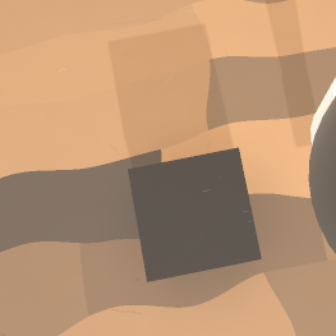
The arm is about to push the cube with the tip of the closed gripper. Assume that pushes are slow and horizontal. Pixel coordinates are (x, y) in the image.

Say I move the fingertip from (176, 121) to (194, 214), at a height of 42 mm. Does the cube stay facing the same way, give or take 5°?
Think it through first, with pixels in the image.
In the image, it goes mostly down.
The center of mass is at (197, 217).
The push's line passes through the center of mass.
Pushing down, through the center of mass, slides it with almost no turn.
Answer: Yes.
